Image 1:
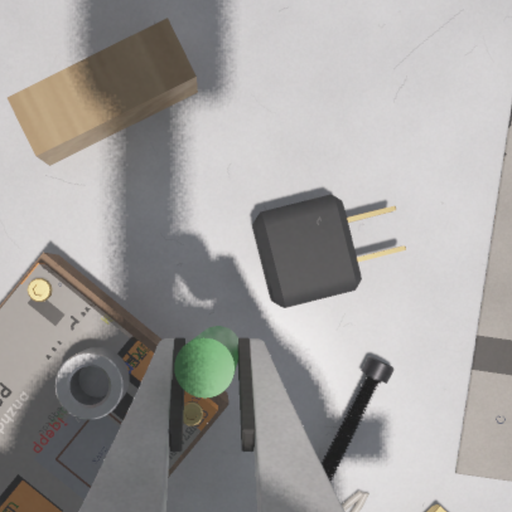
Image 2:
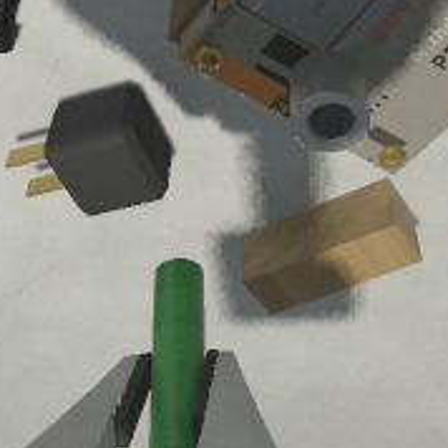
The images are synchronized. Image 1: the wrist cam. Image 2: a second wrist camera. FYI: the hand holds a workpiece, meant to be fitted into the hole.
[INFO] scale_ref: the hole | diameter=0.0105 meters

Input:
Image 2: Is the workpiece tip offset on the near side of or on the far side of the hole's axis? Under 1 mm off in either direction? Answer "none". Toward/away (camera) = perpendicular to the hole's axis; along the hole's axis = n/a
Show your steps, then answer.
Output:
Image 2: tip at [179, 274], hole at [331, 123]
Image 1: tip at [218, 348], hole at [88, 386]
Let g be the gap along the axis, d the offset away from image 2's camera, and s the offset to the right in image 2
s ≈ -33.4 mm
In image 2 it looks 27.7 mm out along the axis: 0.66 g + 0.74 d + 0.1 s = 27.7
In image 1 it looks -27.3 mm out along the axis: 0.21 g - 0.69 d + 0.69 s = -27.3
Solving: g = 29.9 mm, d = 15.3 mm
Answer: far side
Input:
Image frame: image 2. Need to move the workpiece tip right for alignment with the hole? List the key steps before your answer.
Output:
Tip at [179, 274], hole at [331, 123]
Gap along the axis ≈ 29.8 mm
Pushed straight in, it lands at [187, 172]
Its miss has a component of 144.3 px left
Scale that way ≈ 4.32 px/mm
Offset = 144.3 / 4.32 = 33.4 mm
Answer: yes
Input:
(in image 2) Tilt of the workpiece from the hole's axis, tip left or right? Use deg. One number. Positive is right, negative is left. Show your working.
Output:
Tip at [179, 274]
30 mm back along its center line: [178, 408]
If it were straight, that would be at [167, 407]
The difference has a component of 10.5 px right
At about 5.5 px/mm, that's 10.5 / 5.5 = 1.9 mm
Its rear end leans asin(1.9 / 30) = 4° that way, so its tip points left
Answer: -4
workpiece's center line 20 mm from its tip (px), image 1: [212, 356]
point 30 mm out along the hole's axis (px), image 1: [67, 404]
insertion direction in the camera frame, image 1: [0.00, -0.03, 1.00]
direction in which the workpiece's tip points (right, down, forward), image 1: [0.06, -0.01, 1.00]
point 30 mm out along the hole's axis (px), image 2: [343, 224]
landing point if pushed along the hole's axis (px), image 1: [217, 338]
